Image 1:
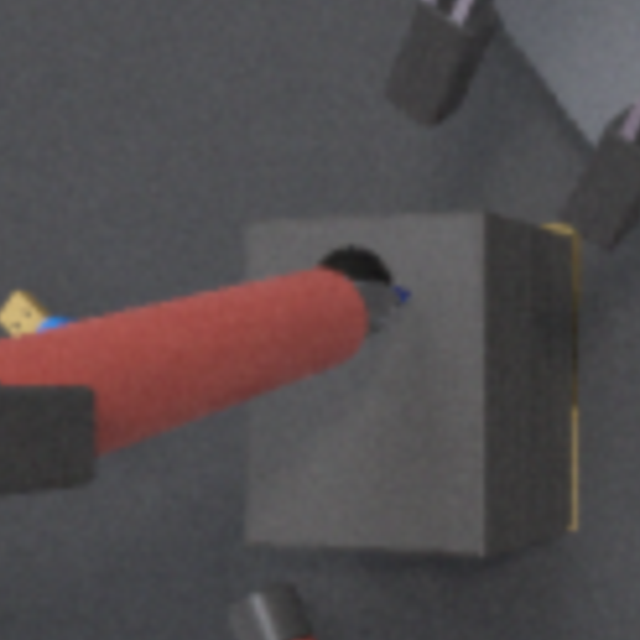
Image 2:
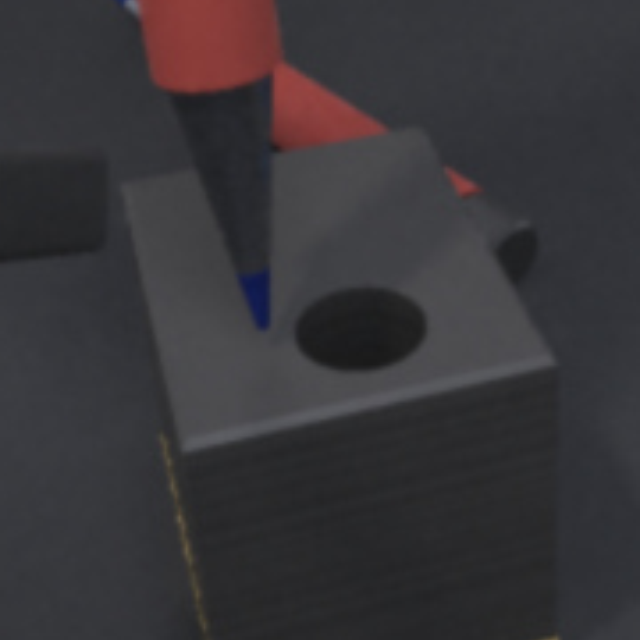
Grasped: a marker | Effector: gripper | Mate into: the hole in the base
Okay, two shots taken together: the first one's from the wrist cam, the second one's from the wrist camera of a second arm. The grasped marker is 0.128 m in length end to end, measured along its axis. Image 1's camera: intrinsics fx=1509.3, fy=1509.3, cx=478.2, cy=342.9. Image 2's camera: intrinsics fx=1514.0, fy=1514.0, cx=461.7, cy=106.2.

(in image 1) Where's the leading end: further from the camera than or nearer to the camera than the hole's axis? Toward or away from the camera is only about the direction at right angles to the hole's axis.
nearer

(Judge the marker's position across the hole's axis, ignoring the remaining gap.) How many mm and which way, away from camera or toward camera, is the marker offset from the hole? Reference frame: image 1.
11.9 mm toward the camera.

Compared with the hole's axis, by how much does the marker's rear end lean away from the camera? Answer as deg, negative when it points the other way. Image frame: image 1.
-2.7

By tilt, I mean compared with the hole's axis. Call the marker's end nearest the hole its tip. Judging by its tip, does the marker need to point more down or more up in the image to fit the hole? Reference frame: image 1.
down
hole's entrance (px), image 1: (350, 293)
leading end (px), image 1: (406, 292)
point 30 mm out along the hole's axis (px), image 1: (264, 284)
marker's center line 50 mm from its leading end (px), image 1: (270, 333)
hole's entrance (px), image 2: (361, 327)
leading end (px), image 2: (263, 327)
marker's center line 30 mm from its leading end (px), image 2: (223, 99)
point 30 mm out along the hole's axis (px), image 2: (345, 121)
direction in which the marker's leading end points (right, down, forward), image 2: [0.10, 0.92, 0.38]
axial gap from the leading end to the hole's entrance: 3.1 mm
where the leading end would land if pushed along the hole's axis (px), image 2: (265, 347)
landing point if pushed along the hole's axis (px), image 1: (413, 293)
